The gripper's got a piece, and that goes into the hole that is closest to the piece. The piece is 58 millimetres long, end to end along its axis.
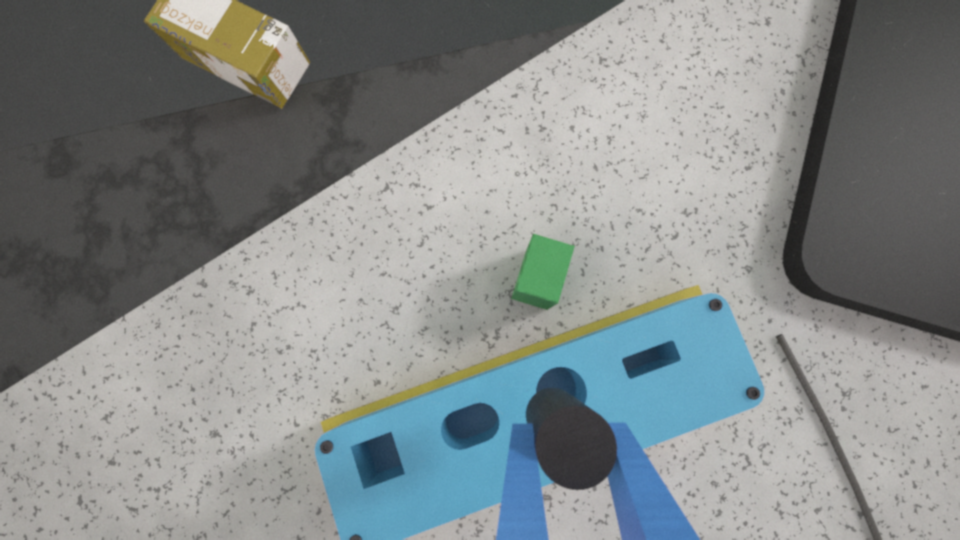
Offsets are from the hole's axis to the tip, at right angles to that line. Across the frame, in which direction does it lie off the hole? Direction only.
left

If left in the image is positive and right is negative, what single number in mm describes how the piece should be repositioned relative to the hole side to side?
-8.6 mm

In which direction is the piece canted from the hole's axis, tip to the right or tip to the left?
right

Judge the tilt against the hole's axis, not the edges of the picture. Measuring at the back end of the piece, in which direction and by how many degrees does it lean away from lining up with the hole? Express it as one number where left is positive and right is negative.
+2°

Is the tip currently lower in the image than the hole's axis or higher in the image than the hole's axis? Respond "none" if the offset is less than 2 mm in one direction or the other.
lower

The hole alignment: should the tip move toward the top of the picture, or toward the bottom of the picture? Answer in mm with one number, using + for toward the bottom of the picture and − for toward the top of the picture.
-4.1
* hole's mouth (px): (561, 392)
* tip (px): (552, 415)
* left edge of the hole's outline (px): (536, 392)
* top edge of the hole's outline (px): (560, 366)
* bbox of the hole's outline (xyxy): [536, 366, 586, 418]
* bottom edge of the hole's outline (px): (562, 418)
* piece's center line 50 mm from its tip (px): (571, 441)
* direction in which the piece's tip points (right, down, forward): [0.05, 0.15, 0.99]

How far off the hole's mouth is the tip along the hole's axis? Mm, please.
Can't tell exactly from nearly end-on: about 28 to 51 mm. A side view would help.
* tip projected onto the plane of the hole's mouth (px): (540, 402)
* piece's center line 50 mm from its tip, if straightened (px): (579, 441)
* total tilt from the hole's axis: 2 deg
